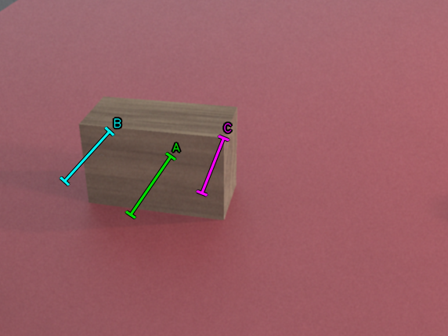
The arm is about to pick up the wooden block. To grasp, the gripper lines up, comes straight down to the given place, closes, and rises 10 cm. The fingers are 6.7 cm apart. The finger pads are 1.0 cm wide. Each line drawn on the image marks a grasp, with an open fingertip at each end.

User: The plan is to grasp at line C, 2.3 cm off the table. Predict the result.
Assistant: It's held firmly, and lifts cleanly.
